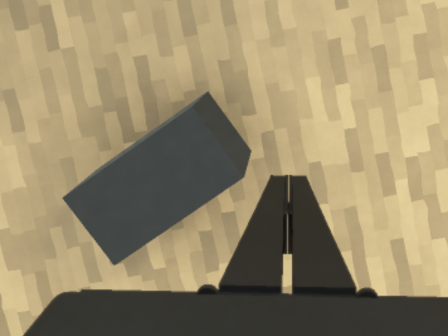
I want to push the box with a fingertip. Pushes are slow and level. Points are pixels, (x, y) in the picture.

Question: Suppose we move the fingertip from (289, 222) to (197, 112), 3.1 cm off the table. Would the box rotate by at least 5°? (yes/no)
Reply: yes
